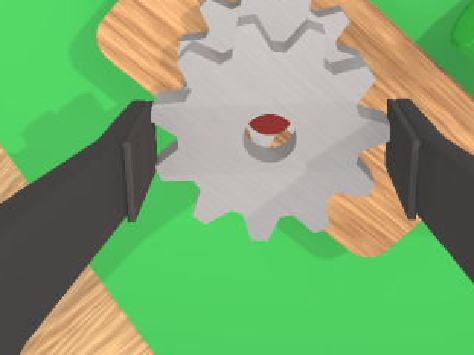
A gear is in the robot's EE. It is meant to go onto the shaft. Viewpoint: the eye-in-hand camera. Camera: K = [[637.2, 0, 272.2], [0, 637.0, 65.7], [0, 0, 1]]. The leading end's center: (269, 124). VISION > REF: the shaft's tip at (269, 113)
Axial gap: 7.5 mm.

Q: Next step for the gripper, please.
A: It's lined up and straight, so slide it straight on.
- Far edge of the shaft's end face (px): (269, 135)
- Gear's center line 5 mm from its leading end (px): (269, 132)
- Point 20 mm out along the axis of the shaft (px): (269, 145)
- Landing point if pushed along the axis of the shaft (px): (269, 113)
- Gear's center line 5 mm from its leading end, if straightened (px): (269, 132)
